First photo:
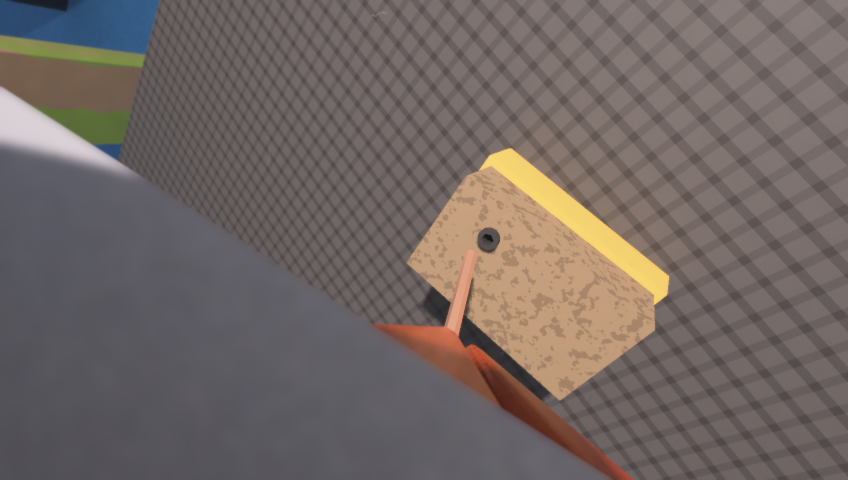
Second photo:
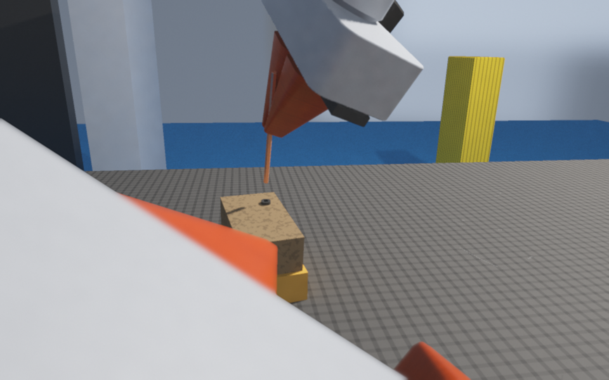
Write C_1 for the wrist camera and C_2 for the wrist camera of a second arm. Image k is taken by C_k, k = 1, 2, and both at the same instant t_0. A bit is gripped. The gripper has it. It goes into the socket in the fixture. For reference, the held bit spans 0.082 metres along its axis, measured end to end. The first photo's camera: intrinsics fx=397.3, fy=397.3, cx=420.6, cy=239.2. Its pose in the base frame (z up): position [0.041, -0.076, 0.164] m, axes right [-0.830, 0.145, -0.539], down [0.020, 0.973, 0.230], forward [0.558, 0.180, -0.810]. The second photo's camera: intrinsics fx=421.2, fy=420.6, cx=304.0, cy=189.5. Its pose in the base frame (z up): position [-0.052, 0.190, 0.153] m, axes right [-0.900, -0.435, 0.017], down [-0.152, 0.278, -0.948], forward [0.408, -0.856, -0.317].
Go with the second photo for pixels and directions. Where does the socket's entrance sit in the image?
(265, 200)

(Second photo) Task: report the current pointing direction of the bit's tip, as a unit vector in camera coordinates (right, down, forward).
[-0.12, 0.75, 0.65]

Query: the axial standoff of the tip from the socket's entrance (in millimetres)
14.2 mm

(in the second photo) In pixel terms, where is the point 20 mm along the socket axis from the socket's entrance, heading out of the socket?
(266, 174)

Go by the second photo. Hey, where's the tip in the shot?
(265, 182)

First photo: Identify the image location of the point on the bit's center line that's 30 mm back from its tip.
(452, 325)

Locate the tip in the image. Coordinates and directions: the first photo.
(470, 254)

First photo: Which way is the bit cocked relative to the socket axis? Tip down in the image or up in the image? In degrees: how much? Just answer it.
up, 11 degrees

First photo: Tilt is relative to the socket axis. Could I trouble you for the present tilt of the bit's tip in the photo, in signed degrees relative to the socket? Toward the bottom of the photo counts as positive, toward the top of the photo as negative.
-11°

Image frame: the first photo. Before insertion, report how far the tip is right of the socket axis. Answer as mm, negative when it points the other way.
0.0

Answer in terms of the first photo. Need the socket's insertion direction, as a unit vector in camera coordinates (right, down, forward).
[0.47, -0.29, 0.83]

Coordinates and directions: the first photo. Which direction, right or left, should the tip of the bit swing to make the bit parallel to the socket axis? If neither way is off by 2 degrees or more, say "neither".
right

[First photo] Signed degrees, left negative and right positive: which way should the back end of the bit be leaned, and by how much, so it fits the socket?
-14°

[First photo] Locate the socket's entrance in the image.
(487, 239)

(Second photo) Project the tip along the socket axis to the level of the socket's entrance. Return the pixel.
(265, 200)

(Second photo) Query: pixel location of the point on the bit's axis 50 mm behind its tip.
(270, 120)

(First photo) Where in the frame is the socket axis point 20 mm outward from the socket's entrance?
(463, 260)

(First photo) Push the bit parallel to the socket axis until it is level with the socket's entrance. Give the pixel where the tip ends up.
(487, 239)
